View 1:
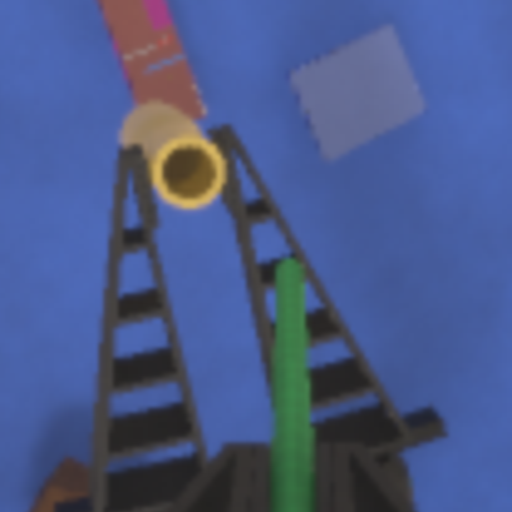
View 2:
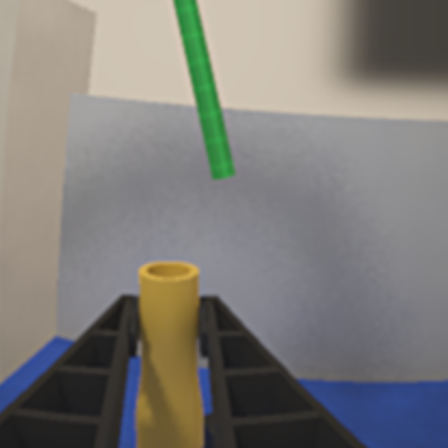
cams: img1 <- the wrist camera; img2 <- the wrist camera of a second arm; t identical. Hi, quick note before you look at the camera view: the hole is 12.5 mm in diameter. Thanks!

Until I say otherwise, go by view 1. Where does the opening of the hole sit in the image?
(189, 172)

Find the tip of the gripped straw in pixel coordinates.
(289, 271)

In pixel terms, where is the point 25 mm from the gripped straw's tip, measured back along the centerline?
(290, 311)

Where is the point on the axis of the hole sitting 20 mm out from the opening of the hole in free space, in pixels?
(200, 184)

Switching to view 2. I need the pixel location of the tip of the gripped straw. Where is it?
(223, 176)

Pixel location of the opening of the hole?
(168, 270)

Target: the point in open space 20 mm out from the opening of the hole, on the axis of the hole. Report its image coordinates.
(168, 201)

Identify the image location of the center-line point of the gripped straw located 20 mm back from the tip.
(205, 92)

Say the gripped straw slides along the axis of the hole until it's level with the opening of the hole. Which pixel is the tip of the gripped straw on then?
(222, 296)

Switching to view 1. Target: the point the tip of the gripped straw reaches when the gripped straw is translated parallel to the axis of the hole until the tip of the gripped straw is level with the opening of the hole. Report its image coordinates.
(263, 244)

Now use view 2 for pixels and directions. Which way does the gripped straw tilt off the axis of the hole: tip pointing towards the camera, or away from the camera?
Away

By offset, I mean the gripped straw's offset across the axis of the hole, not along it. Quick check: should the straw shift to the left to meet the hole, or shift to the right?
It should shift to the left.

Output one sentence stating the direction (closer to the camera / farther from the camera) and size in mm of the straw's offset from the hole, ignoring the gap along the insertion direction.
The straw is 20 mm closer to the camera.

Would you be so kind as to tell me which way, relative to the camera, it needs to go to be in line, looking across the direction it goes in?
Away from the camera

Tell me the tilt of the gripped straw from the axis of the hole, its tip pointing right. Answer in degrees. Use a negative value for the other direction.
+12

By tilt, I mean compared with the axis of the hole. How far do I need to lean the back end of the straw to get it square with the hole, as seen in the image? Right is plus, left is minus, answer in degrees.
12°
